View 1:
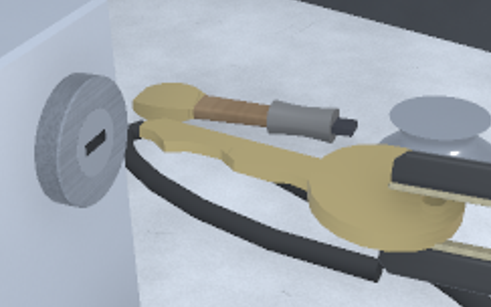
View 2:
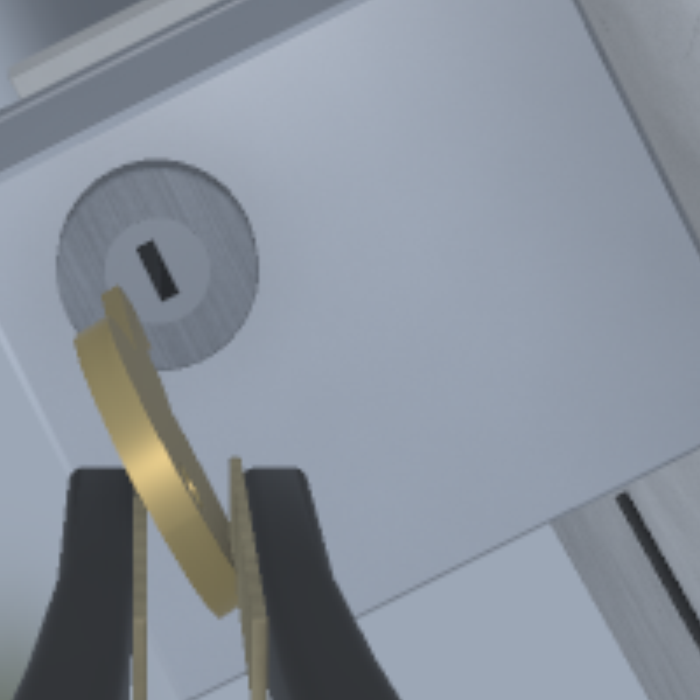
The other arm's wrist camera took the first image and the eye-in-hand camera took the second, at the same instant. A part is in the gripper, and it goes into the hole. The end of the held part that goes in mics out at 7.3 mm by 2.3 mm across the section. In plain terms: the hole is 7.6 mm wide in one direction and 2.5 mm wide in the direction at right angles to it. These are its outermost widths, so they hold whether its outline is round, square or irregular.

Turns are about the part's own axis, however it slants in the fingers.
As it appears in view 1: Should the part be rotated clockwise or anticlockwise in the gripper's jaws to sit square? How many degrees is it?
30° clockwise
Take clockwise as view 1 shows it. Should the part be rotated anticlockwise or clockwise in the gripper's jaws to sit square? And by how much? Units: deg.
30° clockwise
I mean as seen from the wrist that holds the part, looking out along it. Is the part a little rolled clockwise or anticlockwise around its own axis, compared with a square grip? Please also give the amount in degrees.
30° anticlockwise
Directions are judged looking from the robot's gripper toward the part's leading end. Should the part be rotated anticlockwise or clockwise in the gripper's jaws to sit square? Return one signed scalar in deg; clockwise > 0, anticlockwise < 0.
30
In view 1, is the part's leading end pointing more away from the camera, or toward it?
Away
